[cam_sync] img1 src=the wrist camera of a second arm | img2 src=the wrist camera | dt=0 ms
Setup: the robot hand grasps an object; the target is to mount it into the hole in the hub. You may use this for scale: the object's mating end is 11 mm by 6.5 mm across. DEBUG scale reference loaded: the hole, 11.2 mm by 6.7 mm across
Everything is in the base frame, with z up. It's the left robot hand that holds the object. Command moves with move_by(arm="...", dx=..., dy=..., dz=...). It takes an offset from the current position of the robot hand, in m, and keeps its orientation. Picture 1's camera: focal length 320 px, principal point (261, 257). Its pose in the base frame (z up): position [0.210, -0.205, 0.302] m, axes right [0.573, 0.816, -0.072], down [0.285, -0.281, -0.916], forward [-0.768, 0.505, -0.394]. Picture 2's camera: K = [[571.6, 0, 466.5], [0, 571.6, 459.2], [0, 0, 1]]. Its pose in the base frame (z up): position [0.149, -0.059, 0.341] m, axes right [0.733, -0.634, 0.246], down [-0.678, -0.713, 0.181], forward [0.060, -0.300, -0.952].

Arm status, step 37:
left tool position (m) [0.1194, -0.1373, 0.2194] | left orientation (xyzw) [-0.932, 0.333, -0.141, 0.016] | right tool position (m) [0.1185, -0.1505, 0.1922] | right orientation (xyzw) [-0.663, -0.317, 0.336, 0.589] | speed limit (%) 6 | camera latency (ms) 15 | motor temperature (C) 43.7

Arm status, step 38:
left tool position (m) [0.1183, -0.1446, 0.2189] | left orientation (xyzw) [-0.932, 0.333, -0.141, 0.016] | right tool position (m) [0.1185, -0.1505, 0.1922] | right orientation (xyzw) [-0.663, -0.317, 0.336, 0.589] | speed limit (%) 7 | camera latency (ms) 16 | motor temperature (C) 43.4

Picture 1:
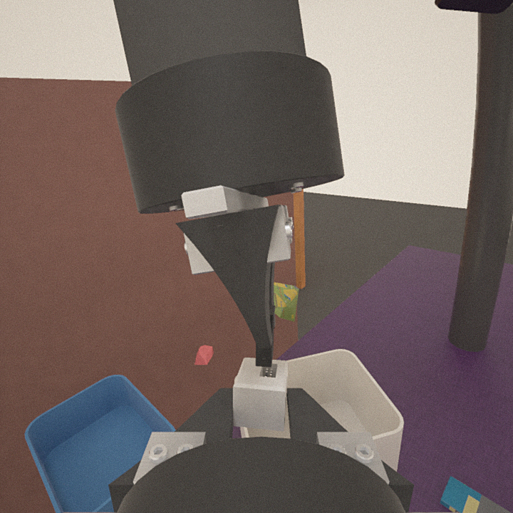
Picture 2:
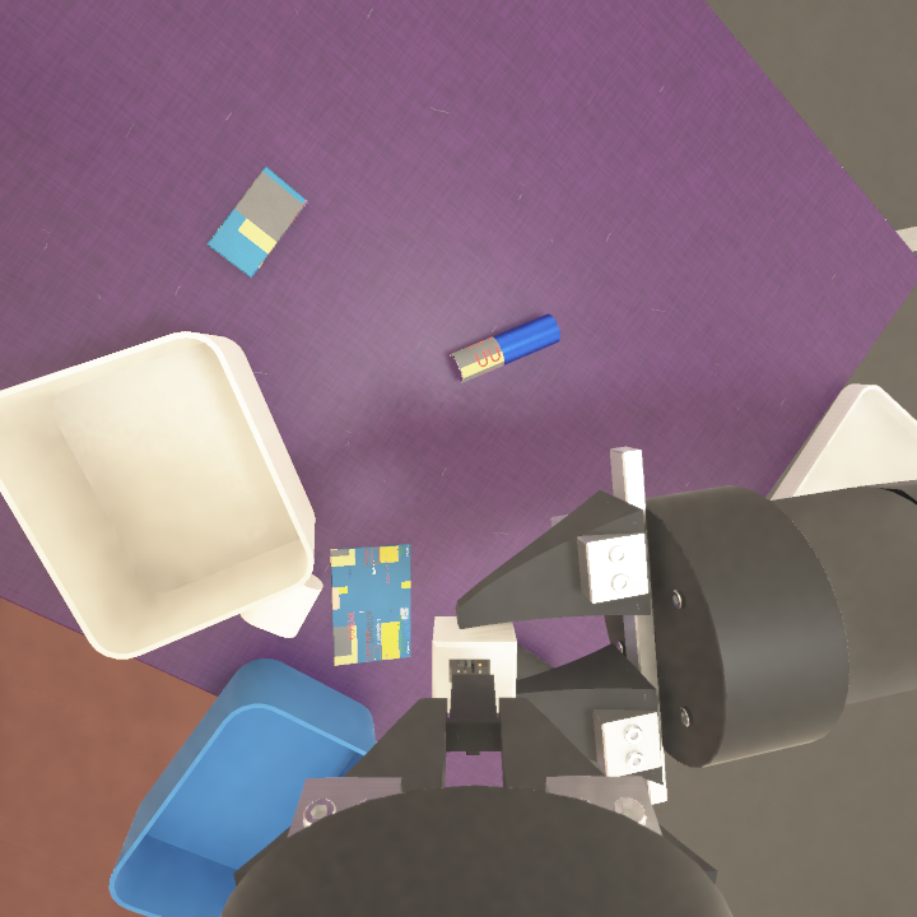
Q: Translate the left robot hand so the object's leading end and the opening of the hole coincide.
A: move_by(arm="left", dx=0.0012, dy=0.0010, dz=-0.0047)

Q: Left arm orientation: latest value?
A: [-0.932, 0.333, -0.141, 0.016]
